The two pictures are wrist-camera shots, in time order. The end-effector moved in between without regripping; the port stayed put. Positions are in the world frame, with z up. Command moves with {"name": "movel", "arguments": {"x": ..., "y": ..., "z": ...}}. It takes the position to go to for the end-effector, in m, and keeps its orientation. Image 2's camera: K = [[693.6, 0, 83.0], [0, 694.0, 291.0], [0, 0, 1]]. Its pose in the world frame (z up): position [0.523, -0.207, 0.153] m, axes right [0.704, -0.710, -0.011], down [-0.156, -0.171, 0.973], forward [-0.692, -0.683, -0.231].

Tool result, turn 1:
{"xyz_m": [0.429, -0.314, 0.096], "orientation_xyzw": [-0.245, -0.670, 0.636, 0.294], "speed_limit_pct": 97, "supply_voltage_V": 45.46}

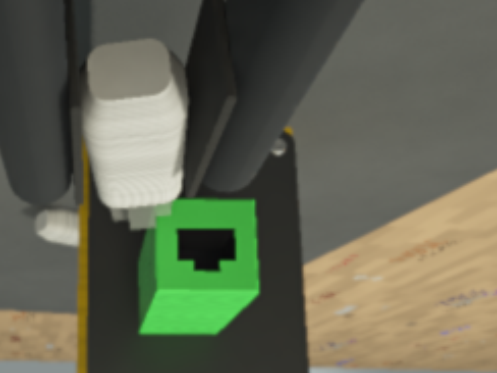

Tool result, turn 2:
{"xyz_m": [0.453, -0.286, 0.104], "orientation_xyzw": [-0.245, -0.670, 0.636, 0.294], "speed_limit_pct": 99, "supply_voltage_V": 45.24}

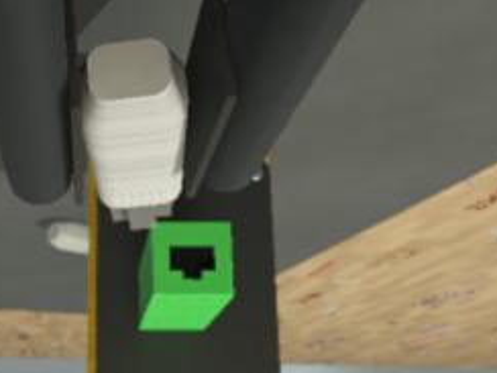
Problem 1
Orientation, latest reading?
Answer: [-0.245, -0.670, 0.636, 0.294]
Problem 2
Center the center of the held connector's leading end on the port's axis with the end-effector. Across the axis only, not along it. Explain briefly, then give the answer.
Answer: Now at [0.453, -0.286, 0.104]
Move by [0.011, -0.011, 0.001]
x: 0.453 + 0.011 = 0.464
y: -0.286 - 0.011 = -0.297
z: 0.104 + 0.001 = 0.105
=> {"name": "movel", "arguments": {"x": 0.464, "y": -0.297, "z": 0.105}}
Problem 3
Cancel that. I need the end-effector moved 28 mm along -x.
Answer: {"name": "movel", "arguments": {"x": 0.425, "y": -0.286, "z": 0.104}}
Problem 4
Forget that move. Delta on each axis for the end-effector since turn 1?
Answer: [0.024, 0.028, 0.008]
